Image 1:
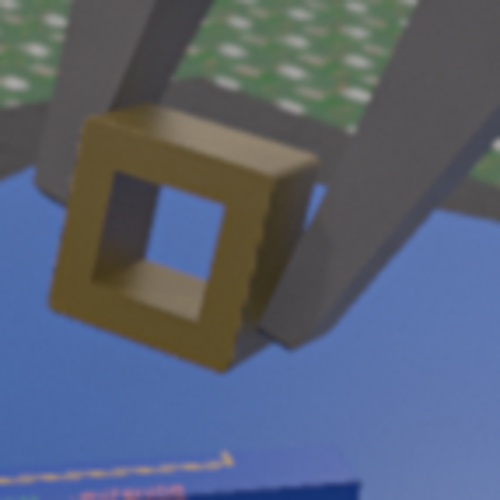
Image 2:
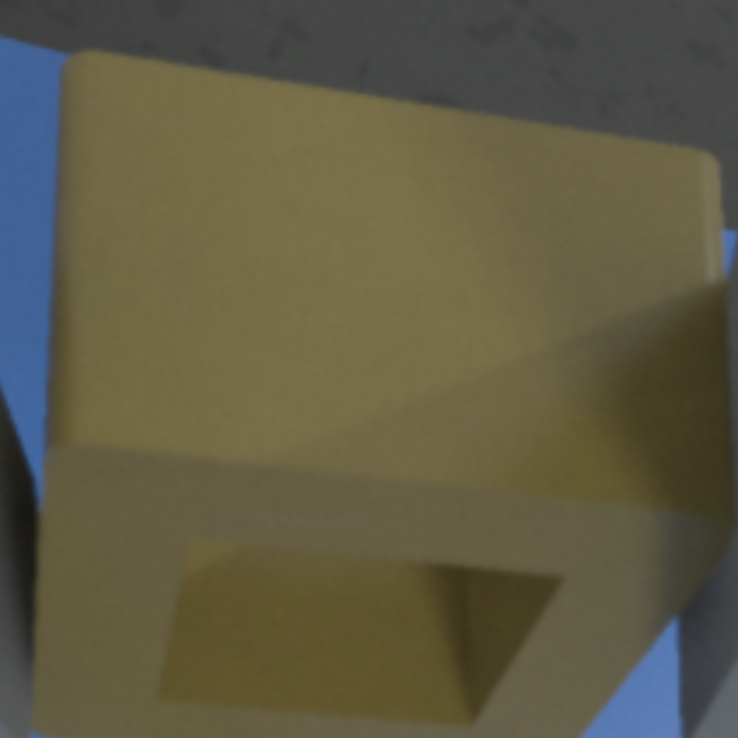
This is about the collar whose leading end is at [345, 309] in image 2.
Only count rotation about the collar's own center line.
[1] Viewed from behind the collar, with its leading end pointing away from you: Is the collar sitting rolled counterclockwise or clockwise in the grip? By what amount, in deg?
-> Clockwise, 13°
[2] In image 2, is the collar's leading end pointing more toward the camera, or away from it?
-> Away
